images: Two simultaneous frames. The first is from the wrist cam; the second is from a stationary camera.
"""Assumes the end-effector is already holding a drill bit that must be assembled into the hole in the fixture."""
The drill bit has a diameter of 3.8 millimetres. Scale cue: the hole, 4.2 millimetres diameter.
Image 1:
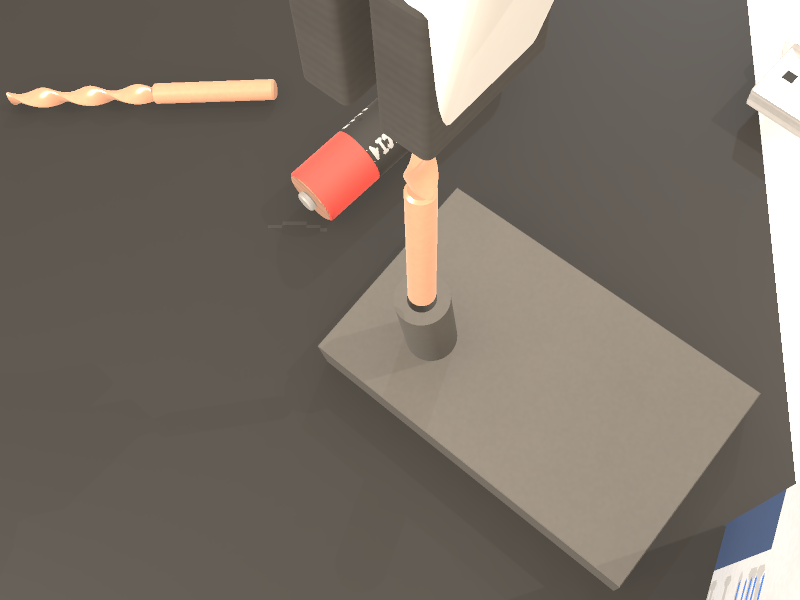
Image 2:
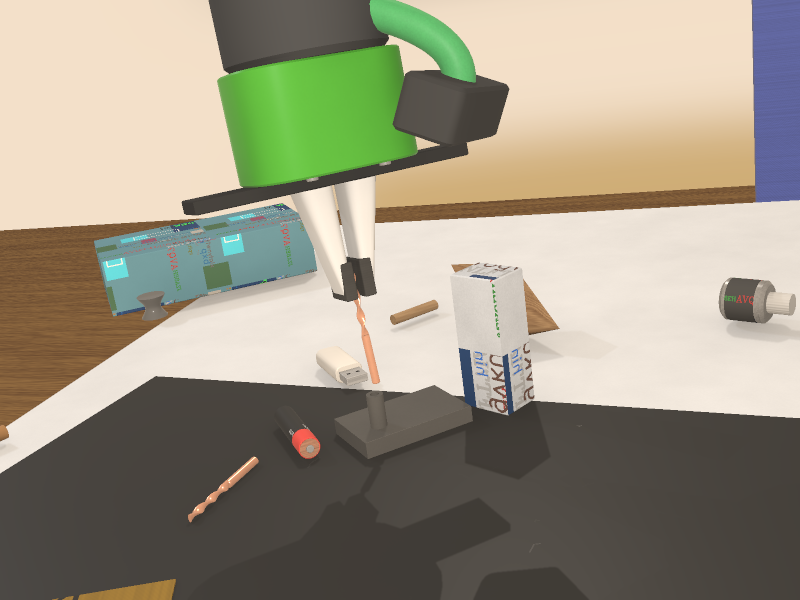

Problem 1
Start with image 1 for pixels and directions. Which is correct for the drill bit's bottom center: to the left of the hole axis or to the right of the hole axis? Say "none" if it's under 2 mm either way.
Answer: none
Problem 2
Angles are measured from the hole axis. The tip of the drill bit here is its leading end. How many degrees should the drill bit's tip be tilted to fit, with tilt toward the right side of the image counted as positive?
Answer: 6°
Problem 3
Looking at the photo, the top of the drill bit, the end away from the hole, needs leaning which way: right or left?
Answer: left
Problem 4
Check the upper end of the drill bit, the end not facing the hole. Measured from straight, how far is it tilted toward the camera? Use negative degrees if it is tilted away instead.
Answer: -6°
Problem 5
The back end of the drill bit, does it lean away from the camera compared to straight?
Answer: Yes
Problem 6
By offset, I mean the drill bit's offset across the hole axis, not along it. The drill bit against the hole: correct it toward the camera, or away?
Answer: away
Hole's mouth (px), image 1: [422, 298]
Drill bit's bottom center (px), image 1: [421, 294]
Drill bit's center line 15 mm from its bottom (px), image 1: [421, 231]
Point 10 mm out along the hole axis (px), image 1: [414, 269]
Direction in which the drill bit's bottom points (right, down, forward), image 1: [0.02, 0.48, 0.88]
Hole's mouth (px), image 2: [374, 394]
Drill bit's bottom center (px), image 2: [376, 382]
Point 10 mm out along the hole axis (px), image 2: [371, 374]
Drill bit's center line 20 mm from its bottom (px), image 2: [366, 341]
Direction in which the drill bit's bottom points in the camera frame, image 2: [0.22, 0.96, 0.17]
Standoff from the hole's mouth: 5.4 mm
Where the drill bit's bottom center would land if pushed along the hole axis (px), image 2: [378, 393]
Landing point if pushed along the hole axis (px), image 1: [425, 309]
